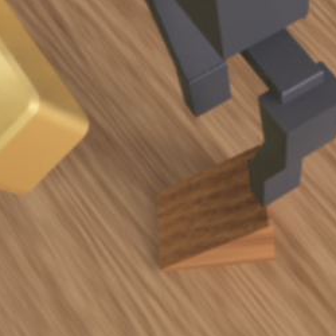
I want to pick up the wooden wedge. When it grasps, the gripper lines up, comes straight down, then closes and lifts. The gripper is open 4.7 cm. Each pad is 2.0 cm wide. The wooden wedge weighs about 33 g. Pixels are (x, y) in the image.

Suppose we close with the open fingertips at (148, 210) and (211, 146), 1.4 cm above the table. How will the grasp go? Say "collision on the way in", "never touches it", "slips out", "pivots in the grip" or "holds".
slips out
